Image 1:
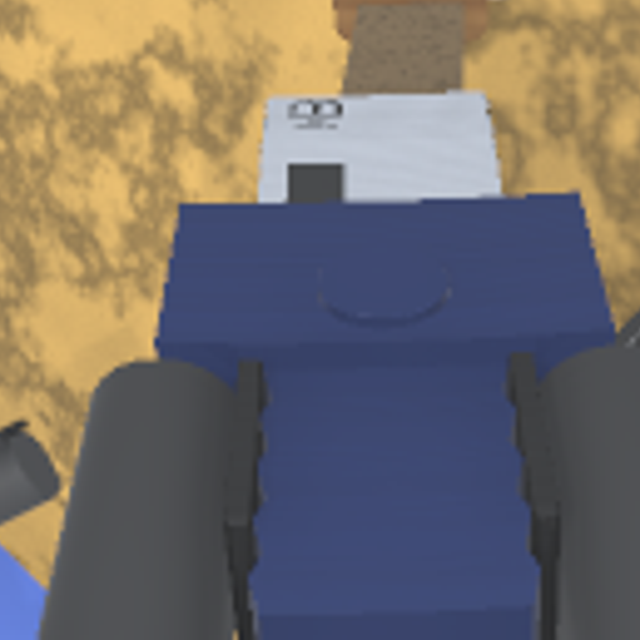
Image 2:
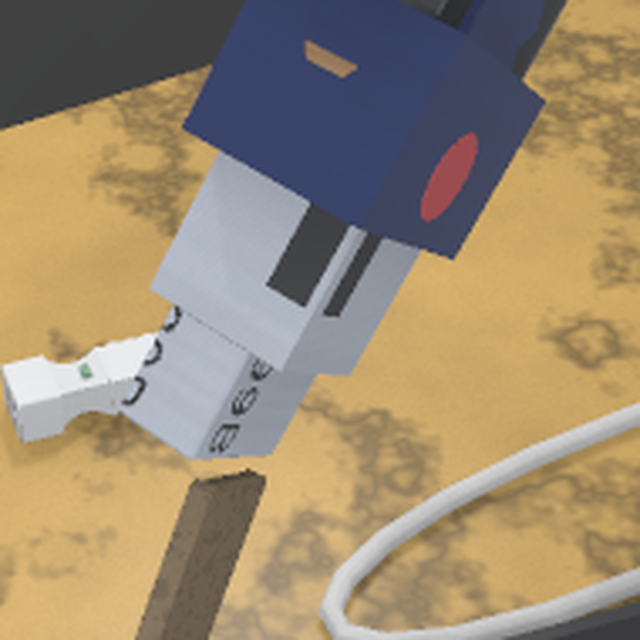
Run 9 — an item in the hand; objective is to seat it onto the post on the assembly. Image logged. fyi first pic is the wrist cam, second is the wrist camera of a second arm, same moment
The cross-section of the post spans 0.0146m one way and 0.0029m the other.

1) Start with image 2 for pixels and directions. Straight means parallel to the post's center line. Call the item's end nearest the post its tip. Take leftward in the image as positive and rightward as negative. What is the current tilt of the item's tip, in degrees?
9°

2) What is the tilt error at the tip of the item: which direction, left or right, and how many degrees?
Left, 9°

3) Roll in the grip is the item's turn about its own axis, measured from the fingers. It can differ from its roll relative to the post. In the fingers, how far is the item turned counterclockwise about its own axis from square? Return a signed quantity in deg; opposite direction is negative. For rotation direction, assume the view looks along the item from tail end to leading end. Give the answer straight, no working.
0

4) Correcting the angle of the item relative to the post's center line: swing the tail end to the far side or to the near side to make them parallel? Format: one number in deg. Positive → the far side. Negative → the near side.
0

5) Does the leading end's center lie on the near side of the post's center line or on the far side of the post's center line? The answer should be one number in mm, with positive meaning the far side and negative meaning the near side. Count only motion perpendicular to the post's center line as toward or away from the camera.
0.6

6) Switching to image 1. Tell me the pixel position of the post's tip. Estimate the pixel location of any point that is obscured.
[395, 171]

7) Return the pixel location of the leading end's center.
[377, 138]

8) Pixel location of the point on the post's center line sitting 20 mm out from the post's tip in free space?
[388, 251]

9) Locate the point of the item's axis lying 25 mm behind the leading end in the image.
[382, 273]

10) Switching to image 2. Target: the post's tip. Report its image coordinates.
[231, 477]

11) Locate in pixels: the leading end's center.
[197, 434]

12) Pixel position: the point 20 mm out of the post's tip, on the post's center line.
[292, 313]

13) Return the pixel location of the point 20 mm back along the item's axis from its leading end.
[281, 279]

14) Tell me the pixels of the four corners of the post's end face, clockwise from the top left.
[193, 478], [248, 467], [267, 476], [213, 488]

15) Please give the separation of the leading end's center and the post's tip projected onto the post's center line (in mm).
3.3

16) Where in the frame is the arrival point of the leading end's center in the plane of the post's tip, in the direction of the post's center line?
[188, 460]

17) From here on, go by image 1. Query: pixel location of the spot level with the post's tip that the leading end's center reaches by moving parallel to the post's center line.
[379, 127]
